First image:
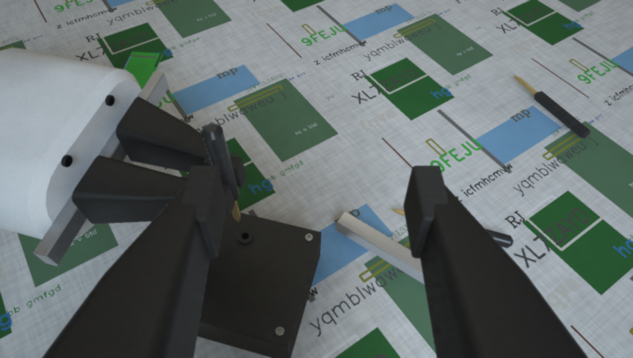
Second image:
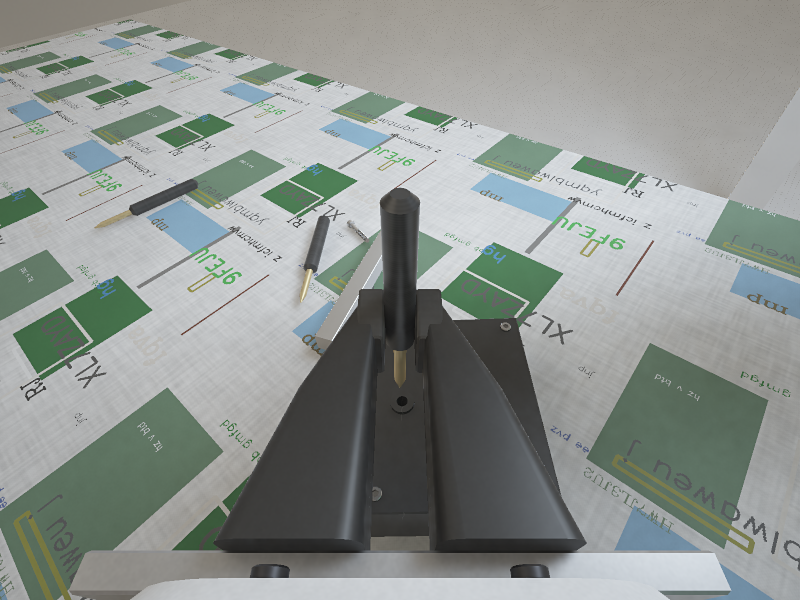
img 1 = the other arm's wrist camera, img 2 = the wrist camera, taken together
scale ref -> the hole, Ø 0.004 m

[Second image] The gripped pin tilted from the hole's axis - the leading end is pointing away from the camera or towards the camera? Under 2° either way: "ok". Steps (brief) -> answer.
Leading end at (399, 386)
50 mm back along its center line: (399, 278)
If it were straight, that would be at (389, 278)
The difference has a component of 0.7 px towards the camera
At about 3.0 px/mm, that's 0.7 / 3.0 = 0.2 mm
Its upper end leans asin(0.2 / 50) = 0° that way
Answer: ok
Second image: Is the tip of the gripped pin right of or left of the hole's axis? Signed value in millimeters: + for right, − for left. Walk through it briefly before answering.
Leading end at (399, 386), hole at (402, 401)
Gap along the axis ≈ 13.4 mm
Pushed straight in, it lands at (401, 406)
Its miss has a component of 0.8 px left
Scale that way ≈ 2.83 px/mm
Offset = 0.8 / 2.83 = 0.3 mm
Answer: -0.3
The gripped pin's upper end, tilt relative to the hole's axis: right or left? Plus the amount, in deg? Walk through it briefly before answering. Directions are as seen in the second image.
Leading end at (399, 386)
50 mm back along its center line: (399, 278)
If it were straight, that would be at (389, 278)
The difference has a component of 10.7 px right
At about 4.25 px/mm, that's 10.7 / 4.25 = 2.5 mm
Its upper end leans asin(2.5 / 50) = 3° that way, so its leading end points left
Answer: Right, 3°
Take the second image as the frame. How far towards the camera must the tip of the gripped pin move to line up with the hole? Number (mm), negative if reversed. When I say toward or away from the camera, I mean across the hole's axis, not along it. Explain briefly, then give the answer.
The second image: leading end at (399, 386), hole at (402, 401)
The first image: leading end at (238, 221), hole at (245, 235)
Let g be the gap along the axis, d the offset away from the second image's camera, and s the offset to the right in the second image
s ≈ -0.3 mm
In the second image it looks 4.6 mm out along the axis: 0.47 g + 0.88 d = 4.6
In the first image it looks 7.6 mm out along the axis: 0.5 g - 0.38 d - 0.78 s = 7.6
Solving: g = 13.3 mm, d = -1.9 mm
Answer: -1.9
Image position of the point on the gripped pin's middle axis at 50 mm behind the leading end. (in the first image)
(221, 164)
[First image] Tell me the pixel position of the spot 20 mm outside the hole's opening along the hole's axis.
(240, 216)
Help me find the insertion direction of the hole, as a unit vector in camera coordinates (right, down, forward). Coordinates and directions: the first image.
[-0.02, 0.59, 0.81]
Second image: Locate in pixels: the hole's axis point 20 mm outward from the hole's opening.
(399, 370)
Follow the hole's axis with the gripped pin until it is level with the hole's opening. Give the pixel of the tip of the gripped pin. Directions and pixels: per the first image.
(241, 234)
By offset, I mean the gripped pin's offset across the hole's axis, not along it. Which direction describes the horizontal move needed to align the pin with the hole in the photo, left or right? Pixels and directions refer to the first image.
Right
